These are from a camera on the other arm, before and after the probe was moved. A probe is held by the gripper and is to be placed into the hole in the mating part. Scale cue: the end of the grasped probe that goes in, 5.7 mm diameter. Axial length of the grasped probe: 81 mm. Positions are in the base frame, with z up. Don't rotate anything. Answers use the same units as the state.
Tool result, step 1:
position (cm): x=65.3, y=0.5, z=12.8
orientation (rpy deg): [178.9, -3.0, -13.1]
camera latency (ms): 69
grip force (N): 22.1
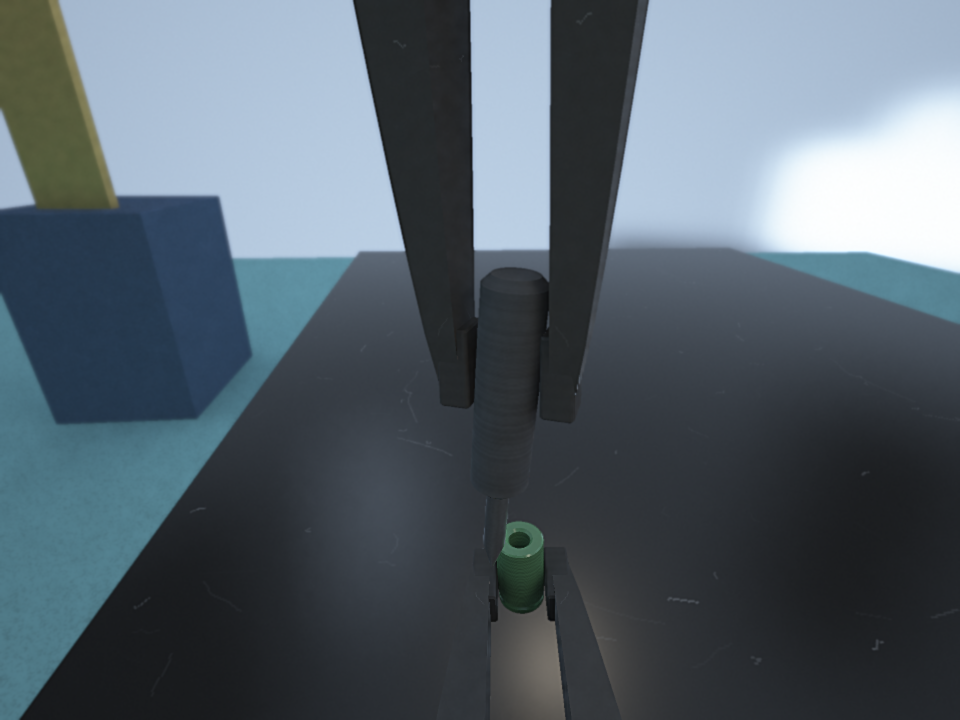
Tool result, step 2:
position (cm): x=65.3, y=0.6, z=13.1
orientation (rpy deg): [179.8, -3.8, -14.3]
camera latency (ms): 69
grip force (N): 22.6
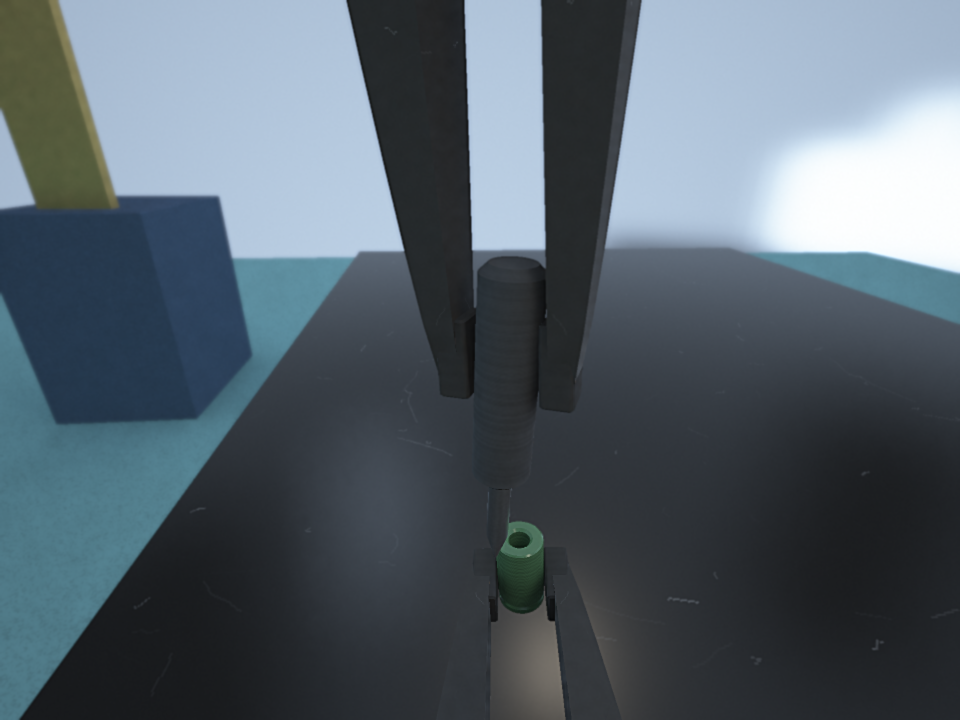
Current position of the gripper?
x=65.3, y=0.6, z=13.1

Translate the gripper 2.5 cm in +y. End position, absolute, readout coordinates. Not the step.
x=65.3, y=3.1, z=13.1

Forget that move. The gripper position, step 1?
x=65.3, y=0.5, z=12.8
